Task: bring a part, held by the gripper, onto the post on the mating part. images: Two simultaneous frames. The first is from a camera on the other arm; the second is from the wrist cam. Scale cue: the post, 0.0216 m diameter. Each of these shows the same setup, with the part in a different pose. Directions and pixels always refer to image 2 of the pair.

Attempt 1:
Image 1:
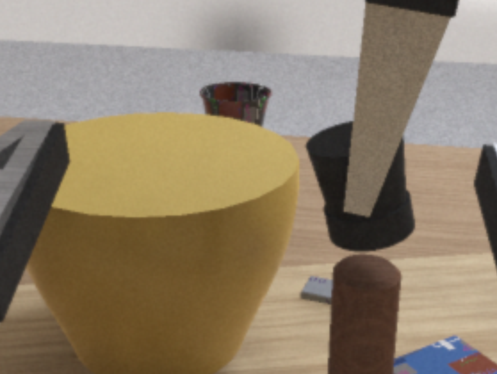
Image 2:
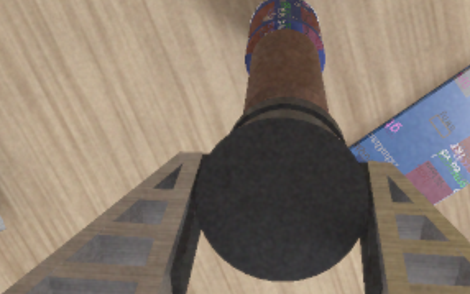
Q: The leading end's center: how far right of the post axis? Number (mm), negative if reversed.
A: -0.1
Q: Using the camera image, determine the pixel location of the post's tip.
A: (286, 128)
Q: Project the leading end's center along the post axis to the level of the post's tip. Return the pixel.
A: (285, 131)
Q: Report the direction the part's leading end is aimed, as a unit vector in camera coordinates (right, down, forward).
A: [0.06, -0.25, 0.97]

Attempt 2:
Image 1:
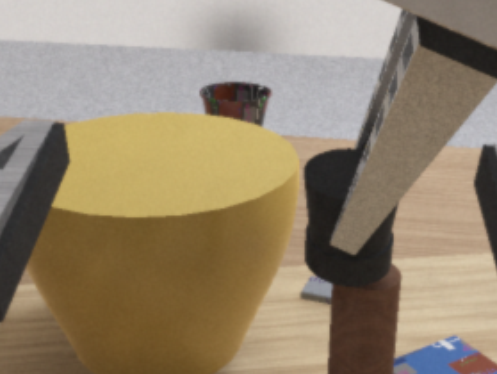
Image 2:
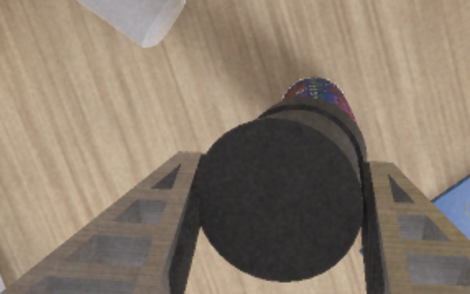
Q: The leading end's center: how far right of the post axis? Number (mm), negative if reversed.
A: -3.2
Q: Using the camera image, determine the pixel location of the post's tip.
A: (321, 178)
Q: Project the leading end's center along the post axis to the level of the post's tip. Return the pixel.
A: (305, 151)
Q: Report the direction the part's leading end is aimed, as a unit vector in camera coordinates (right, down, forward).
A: [0.23, -0.25, 0.94]

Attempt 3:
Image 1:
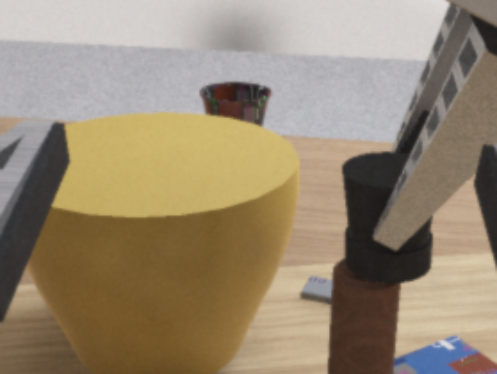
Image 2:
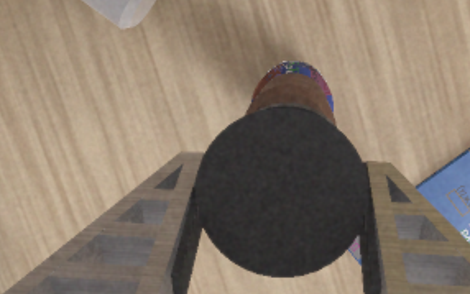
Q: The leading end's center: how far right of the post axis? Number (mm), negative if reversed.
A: -0.2
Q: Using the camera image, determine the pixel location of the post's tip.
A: (288, 133)
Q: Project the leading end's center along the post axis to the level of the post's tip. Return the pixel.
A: (287, 160)
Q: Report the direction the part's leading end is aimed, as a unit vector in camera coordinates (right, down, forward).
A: [0.07, -0.16, 0.98]

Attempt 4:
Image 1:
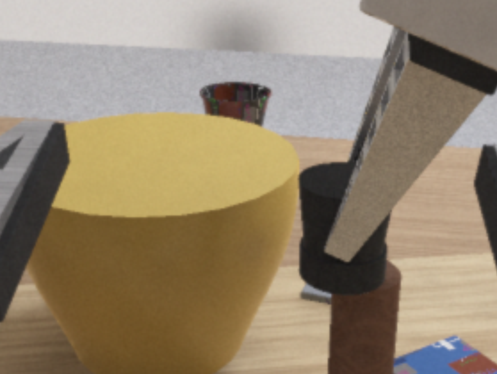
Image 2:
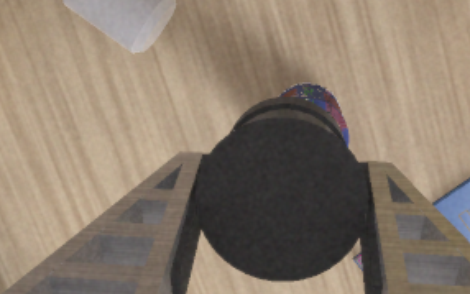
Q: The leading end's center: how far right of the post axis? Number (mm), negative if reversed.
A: -5.4
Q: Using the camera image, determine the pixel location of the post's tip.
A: (309, 190)
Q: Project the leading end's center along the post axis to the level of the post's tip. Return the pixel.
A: (286, 156)
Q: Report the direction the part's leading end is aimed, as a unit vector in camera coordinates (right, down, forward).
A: [0.06, -0.25, 0.97]

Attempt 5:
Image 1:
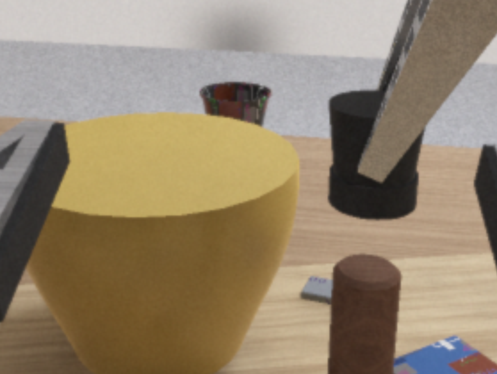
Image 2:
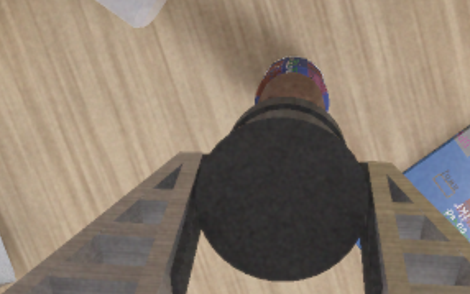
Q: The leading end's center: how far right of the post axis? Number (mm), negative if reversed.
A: 0.0
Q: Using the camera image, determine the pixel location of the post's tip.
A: (288, 134)
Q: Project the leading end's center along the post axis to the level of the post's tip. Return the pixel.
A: (288, 134)
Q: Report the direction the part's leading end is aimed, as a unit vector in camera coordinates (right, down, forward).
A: [0.06, -0.25, 0.97]

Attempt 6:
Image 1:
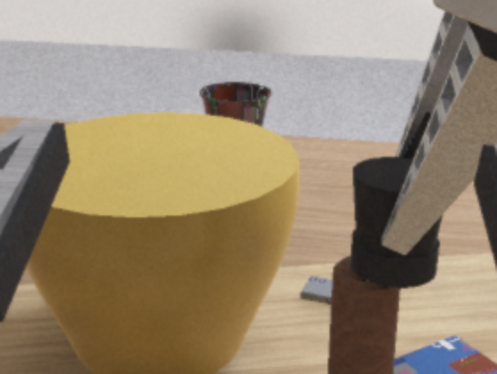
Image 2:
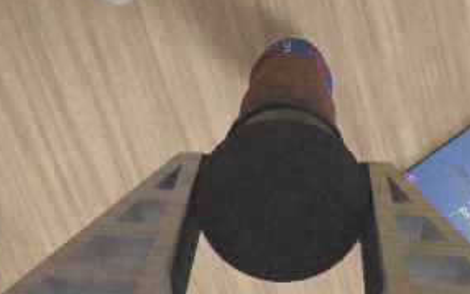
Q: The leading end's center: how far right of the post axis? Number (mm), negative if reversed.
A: -0.6
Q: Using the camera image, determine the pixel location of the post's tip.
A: (287, 119)
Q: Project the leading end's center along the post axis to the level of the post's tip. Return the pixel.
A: (284, 154)
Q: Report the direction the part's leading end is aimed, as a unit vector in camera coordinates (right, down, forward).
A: [0.05, -0.26, 0.96]
